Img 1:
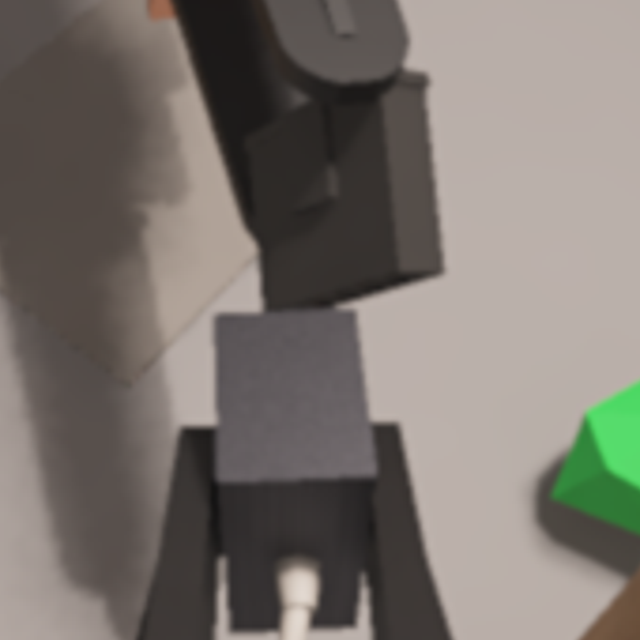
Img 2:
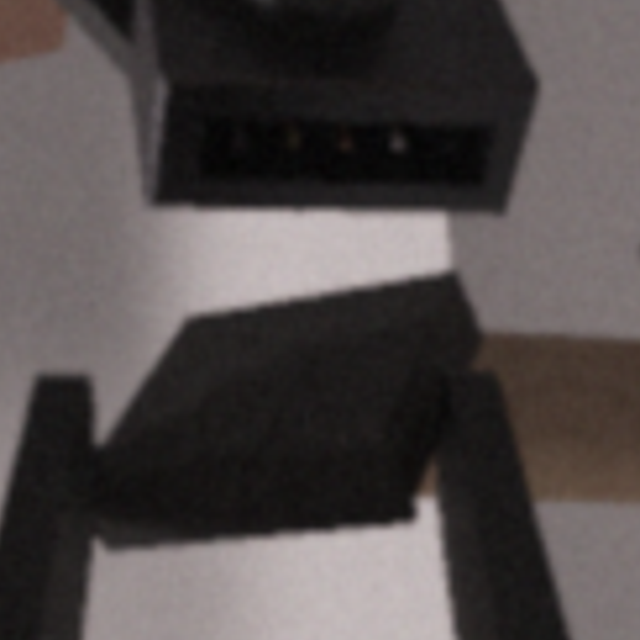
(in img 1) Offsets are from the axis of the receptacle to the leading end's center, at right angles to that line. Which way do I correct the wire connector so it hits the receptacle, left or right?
left
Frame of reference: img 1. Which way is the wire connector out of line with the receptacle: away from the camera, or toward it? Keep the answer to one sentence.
It is out of line toward the camera.
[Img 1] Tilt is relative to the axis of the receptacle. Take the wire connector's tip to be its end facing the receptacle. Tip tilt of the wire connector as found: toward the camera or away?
As found, the tip is tilted 29° away from the camera.
